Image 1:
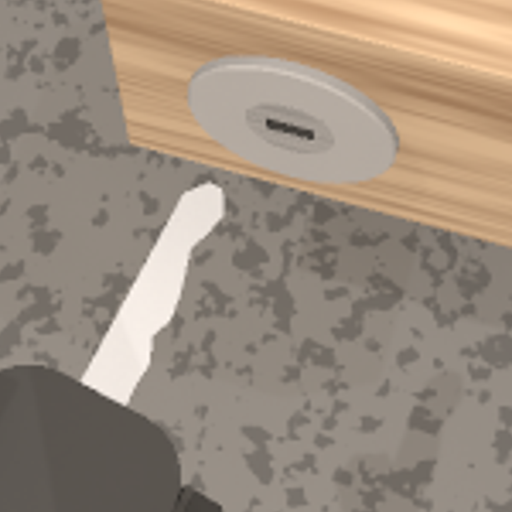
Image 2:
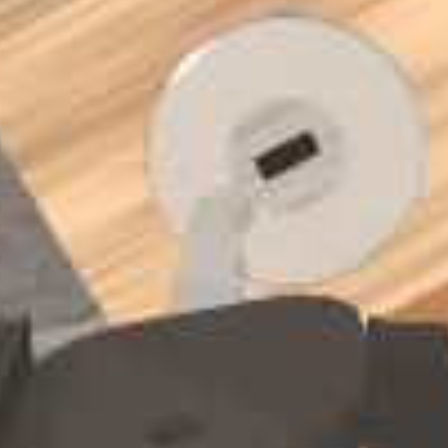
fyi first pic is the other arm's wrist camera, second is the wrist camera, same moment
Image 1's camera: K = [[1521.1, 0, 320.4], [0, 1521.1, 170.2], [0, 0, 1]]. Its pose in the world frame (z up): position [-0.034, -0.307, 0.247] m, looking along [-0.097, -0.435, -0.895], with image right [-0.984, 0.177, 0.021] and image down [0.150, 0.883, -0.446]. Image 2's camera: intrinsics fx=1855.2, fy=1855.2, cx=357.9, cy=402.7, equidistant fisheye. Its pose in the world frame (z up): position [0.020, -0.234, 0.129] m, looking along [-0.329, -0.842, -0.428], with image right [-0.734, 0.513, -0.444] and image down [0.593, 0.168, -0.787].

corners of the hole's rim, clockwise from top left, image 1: (265, 117), (313, 130), (313, 140), (266, 128)

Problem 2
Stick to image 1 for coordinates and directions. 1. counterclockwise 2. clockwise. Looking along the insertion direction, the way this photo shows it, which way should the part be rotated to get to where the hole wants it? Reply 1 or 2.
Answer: 1
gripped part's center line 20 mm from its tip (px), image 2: (212, 280)

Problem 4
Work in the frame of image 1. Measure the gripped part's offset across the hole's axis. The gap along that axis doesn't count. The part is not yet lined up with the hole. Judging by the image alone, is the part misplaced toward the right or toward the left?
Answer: Toward the left
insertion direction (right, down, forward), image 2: [-0.13, -0.42, 0.90]
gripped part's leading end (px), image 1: (213, 189)

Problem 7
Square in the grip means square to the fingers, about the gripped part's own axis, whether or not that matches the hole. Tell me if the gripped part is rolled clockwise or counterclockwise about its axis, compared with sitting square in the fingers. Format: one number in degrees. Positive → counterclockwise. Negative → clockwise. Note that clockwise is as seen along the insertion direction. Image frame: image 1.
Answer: 11
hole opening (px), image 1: (289, 129)

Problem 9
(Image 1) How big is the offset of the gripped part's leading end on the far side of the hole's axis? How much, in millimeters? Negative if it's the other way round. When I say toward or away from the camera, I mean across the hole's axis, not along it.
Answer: -2

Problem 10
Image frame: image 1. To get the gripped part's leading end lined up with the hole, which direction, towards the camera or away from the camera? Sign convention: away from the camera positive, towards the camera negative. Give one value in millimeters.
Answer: 2
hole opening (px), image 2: (287, 155)
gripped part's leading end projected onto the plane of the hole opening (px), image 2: (220, 161)

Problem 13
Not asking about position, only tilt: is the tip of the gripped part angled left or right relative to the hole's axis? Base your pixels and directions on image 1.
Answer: right

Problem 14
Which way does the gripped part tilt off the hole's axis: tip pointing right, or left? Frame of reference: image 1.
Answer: right
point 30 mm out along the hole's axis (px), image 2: (320, 257)
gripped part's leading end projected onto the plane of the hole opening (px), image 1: (243, 106)
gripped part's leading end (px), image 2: (228, 200)
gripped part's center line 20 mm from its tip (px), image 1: (141, 323)
